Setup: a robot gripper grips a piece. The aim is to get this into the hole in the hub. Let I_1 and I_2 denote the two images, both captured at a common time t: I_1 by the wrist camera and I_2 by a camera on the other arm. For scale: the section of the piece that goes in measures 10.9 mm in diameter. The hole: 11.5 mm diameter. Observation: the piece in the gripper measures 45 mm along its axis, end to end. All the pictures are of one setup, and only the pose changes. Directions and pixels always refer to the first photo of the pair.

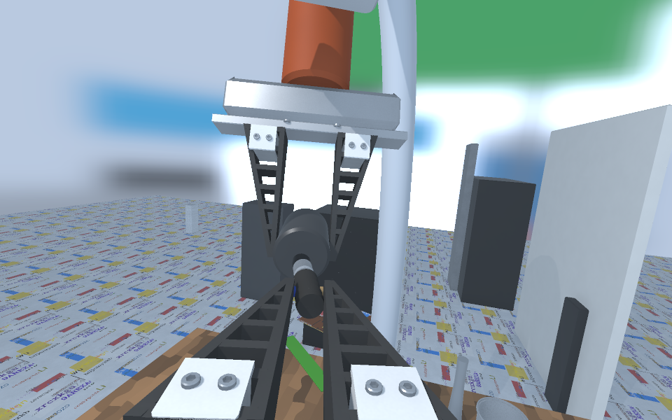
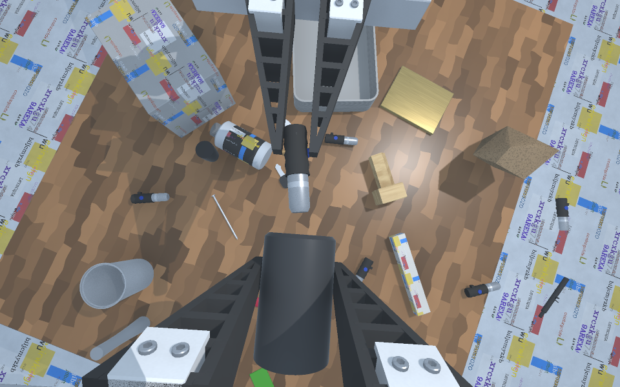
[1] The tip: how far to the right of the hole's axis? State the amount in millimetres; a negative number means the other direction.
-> 1
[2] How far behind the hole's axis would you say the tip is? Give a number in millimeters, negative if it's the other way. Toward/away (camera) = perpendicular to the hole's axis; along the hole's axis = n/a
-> -2

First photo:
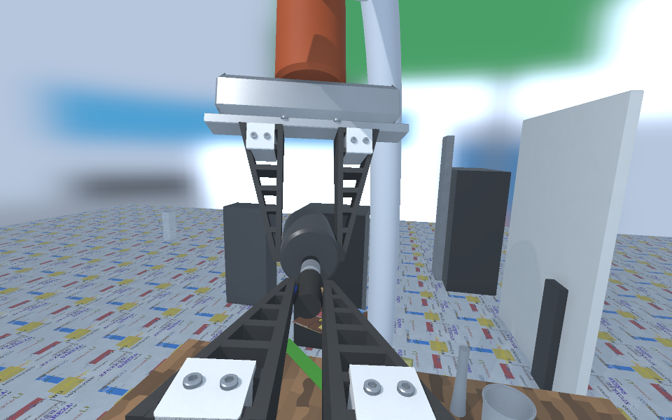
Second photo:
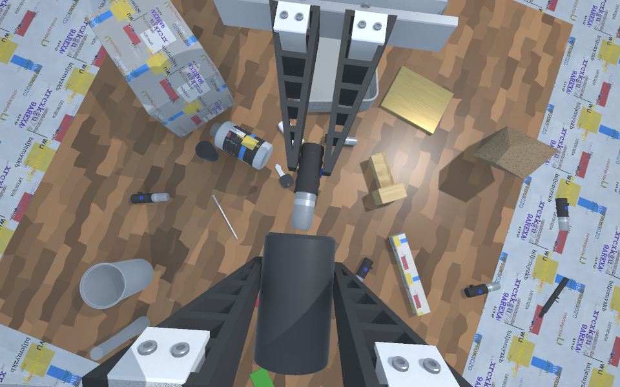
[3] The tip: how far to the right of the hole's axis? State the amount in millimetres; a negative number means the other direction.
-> 0
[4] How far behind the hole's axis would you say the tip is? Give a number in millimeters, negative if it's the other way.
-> 0
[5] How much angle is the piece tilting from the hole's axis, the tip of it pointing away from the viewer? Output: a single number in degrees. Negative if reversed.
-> 1

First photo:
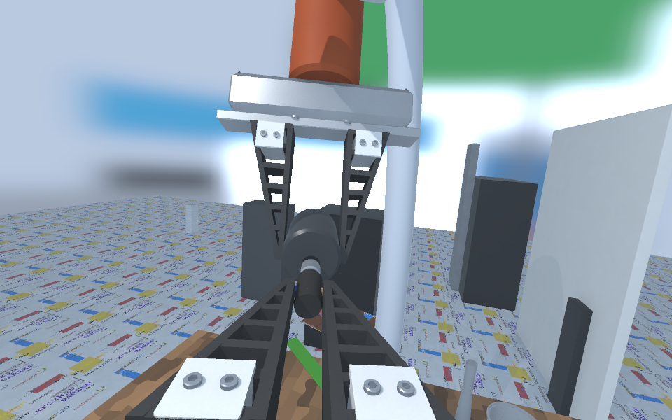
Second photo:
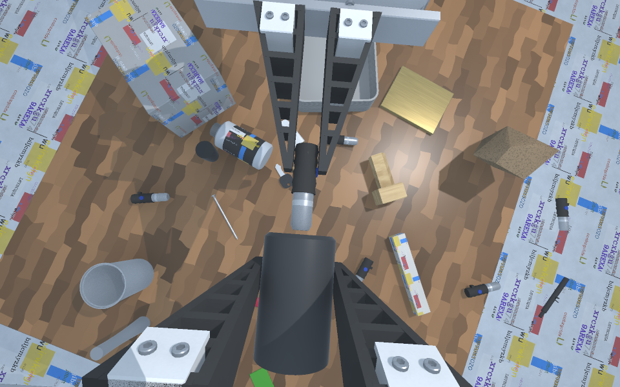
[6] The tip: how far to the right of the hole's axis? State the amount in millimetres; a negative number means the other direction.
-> 0
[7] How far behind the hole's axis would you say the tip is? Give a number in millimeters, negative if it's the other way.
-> 0
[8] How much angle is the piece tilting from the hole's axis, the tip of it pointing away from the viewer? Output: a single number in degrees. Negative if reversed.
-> 0

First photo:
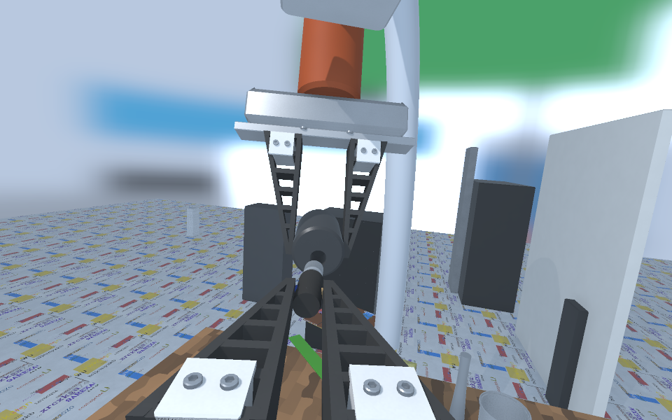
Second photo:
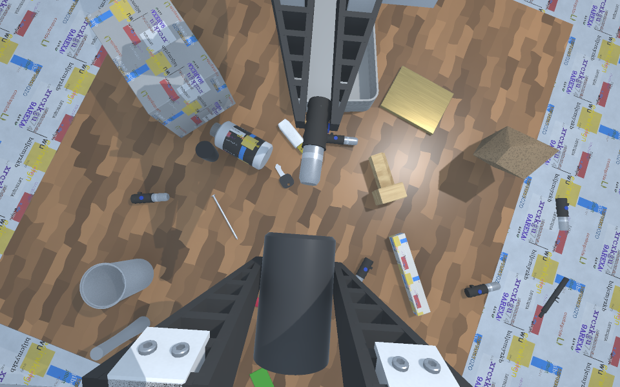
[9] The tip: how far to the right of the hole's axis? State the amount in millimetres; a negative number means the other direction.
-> -2
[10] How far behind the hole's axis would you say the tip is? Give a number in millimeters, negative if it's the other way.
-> -4
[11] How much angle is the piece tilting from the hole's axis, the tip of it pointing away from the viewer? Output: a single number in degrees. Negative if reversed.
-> 1

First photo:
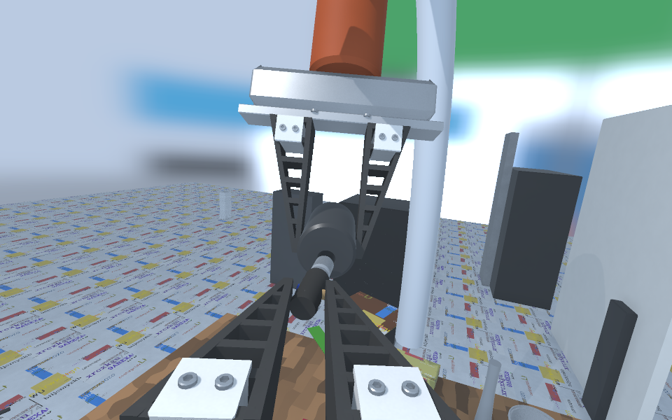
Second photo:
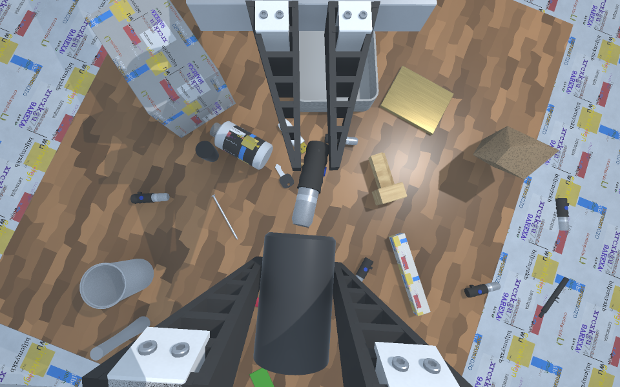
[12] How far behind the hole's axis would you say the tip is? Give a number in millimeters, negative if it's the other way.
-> 0
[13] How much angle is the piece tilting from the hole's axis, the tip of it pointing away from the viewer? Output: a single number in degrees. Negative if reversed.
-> -5

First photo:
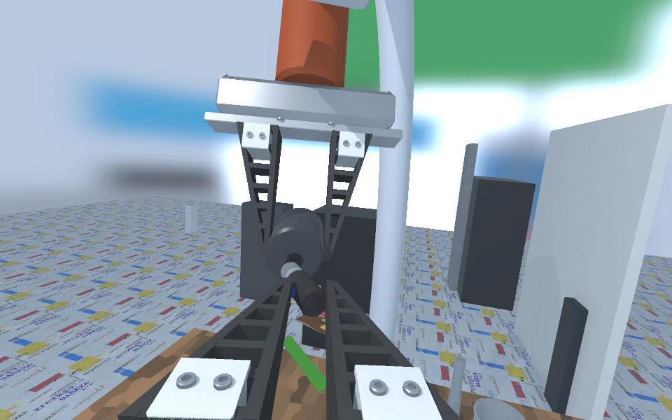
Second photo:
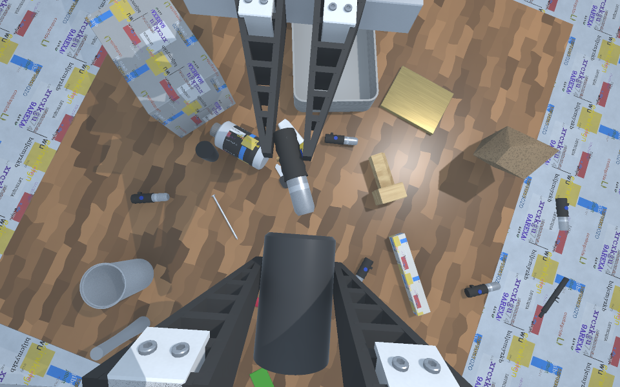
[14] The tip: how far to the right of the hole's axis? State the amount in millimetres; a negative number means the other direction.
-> -2
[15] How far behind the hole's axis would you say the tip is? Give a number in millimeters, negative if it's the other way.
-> 1
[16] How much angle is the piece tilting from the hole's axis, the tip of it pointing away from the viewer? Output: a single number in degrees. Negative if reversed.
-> 7
